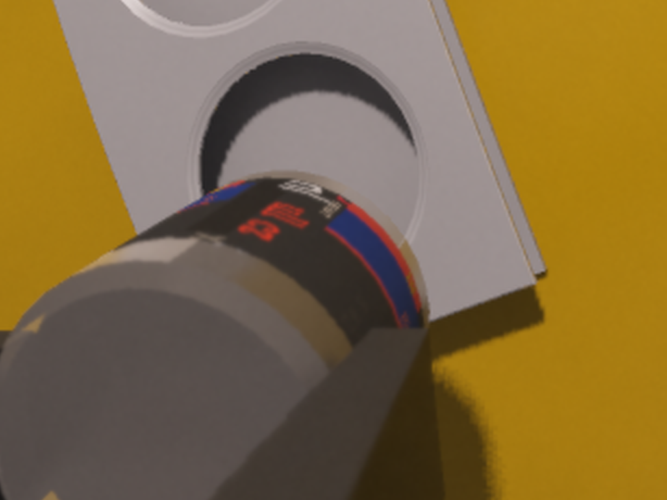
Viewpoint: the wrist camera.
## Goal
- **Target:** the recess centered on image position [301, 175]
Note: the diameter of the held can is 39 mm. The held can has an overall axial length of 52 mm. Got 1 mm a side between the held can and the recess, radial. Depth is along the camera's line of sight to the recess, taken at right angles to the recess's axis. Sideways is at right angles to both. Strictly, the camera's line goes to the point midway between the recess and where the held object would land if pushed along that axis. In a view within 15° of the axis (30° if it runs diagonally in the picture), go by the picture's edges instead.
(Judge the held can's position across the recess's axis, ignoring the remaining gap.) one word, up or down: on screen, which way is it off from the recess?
down
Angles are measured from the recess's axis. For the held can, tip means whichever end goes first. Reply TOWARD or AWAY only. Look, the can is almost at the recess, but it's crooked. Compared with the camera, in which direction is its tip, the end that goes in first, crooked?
AWAY
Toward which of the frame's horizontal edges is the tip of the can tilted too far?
Toward the top edge
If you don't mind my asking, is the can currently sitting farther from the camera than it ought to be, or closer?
closer
